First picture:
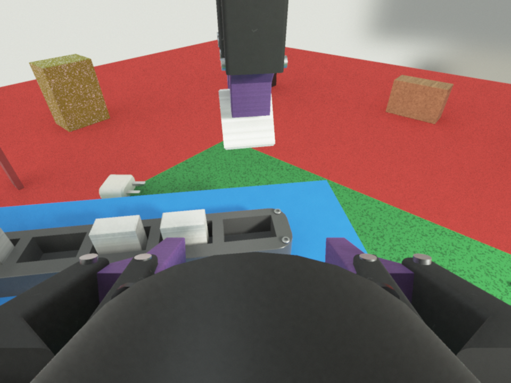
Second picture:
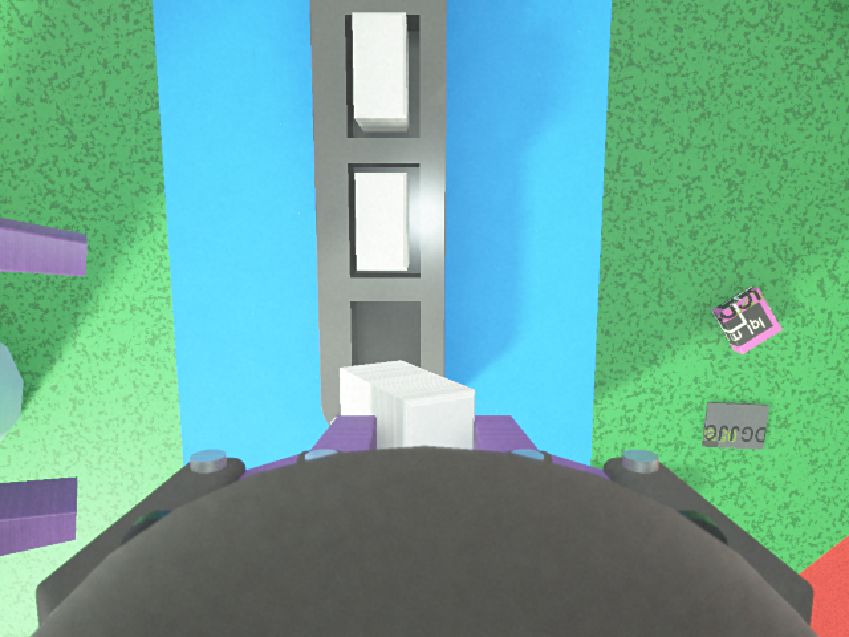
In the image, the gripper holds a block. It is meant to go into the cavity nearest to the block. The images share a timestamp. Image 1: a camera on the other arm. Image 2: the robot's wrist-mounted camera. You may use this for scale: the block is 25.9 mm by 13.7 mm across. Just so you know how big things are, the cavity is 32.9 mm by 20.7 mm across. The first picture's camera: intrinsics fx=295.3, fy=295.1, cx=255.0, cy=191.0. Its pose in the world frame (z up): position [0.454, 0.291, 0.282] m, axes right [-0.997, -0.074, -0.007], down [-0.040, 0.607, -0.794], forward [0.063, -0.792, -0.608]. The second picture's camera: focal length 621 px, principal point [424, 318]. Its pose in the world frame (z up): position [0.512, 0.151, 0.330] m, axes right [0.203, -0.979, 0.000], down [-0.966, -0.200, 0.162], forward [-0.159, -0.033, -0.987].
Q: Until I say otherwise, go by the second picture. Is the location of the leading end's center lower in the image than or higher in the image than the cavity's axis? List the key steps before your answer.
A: Leading end at [370, 423], cavity at [385, 355]
Gap along the axis ≈ 58.4 mm
Pushed straight in, it lands at [387, 359]
Its miss has a component of 4.4 px toward the bottom of the picture
Scale that way ≈ 3.24 px/mm
Offset = 4.4 / 3.24 = 1.4 mm
Final answer: Lower

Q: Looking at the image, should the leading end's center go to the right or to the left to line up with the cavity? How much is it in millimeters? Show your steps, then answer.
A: Leading end at [370, 423], cavity at [385, 355]
Gap along the axis ≈ 58.4 mm
Pushed straight in, it lands at [387, 359]
Its miss has a component of 1.2 px to the right
Scale that way ≈ 3.32 px/mm
Offset = 1.2 / 3.32 = 0.4 mm
Final answer: 0.4 mm left

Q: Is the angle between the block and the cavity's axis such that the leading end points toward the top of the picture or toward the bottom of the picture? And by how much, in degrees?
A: 1° down
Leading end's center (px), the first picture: [248, 147]
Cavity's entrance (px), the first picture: [248, 227]
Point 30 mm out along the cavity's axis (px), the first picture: [247, 191]
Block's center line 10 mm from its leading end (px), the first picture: [247, 128]
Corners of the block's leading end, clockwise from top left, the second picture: [342, 370], [395, 364], [396, 473], [345, 484]
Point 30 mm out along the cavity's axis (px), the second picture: [378, 381]
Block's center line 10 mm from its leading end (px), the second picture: [391, 437]
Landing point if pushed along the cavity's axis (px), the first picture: [250, 227]

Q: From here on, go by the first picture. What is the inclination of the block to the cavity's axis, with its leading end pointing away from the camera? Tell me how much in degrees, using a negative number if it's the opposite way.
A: -29
